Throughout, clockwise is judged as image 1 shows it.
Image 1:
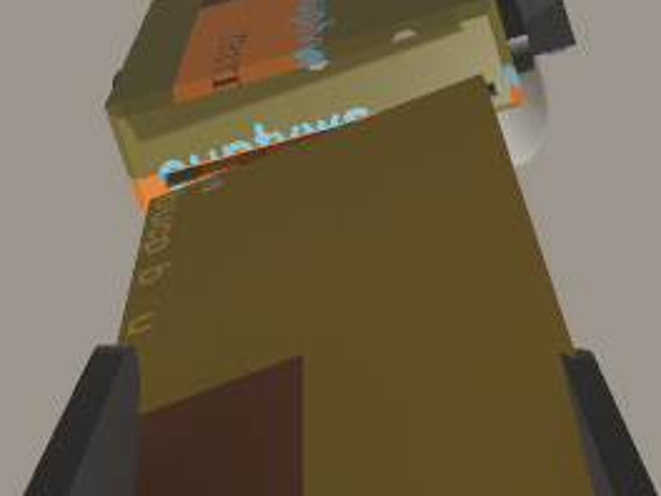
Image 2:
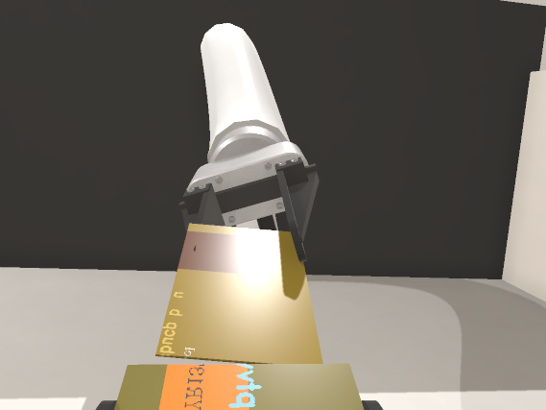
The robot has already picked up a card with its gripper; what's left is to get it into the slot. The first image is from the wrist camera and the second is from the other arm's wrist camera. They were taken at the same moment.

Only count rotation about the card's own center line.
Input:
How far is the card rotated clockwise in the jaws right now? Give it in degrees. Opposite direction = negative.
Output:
-21.8
